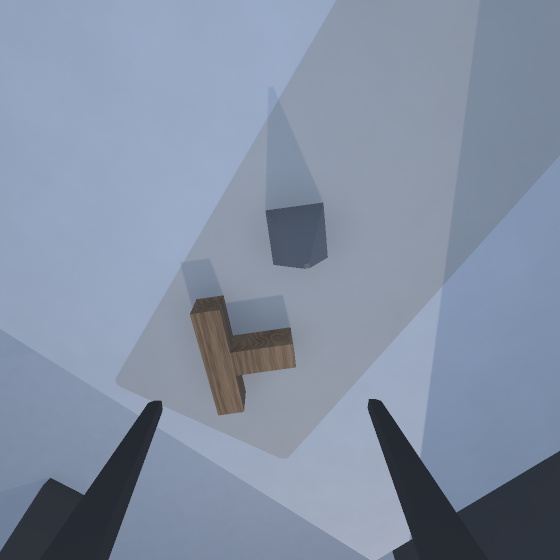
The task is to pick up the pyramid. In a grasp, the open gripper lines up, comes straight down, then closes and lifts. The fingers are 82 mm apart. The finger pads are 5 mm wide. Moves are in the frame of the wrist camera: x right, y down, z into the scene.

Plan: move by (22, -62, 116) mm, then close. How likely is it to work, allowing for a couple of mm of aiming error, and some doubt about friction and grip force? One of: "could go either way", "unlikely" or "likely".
likely

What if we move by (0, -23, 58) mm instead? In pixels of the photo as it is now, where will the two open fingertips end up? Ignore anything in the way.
(197, 325) and (342, 325)

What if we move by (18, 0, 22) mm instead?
(218, 387) and (394, 386)
